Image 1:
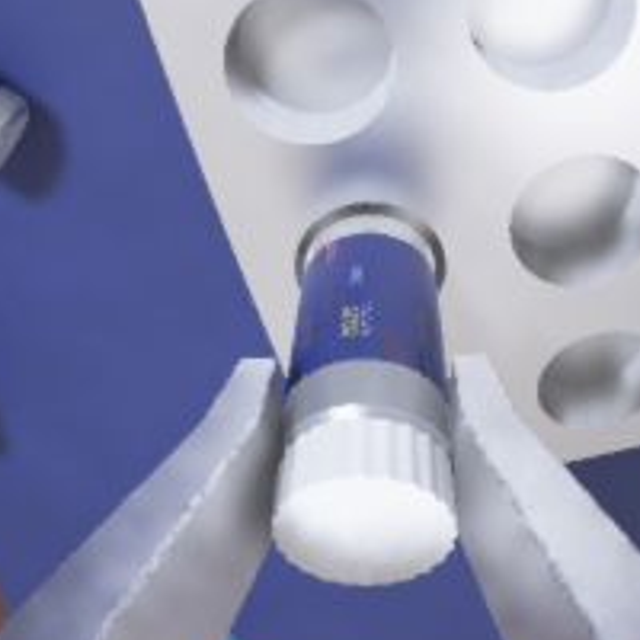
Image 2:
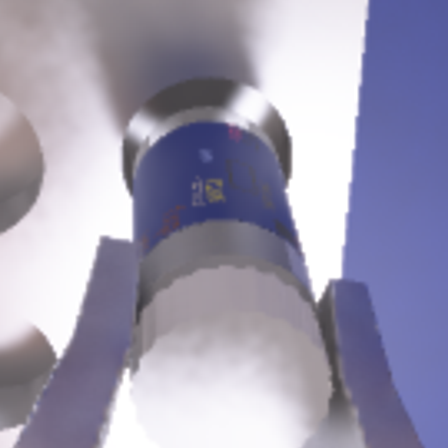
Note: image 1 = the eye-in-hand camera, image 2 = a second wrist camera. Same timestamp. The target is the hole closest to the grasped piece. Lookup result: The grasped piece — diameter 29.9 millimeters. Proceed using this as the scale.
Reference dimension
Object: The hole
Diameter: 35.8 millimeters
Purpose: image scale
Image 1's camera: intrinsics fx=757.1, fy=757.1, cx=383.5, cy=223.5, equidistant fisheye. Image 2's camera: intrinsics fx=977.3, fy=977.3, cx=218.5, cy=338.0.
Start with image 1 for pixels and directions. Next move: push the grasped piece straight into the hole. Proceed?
Yes. It's lined up and straight, so push it straight in.
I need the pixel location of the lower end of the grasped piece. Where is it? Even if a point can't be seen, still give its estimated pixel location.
(369, 267)
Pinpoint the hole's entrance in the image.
(370, 269)
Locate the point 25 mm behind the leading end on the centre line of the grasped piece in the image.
(368, 333)
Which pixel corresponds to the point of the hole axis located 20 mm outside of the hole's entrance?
(369, 320)
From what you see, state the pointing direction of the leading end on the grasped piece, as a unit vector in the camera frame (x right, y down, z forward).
[0.00, -0.49, 0.87]
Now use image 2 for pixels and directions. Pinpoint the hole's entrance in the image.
(207, 162)
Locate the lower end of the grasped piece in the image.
(206, 173)
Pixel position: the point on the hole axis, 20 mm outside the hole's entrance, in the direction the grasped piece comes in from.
(212, 204)
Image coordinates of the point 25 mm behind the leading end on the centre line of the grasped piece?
(212, 229)
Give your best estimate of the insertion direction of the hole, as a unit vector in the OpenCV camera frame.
[-0.06, -0.54, 0.84]
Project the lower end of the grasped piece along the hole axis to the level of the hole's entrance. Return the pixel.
(206, 170)
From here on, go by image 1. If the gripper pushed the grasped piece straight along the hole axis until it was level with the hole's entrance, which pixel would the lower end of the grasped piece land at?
(370, 263)
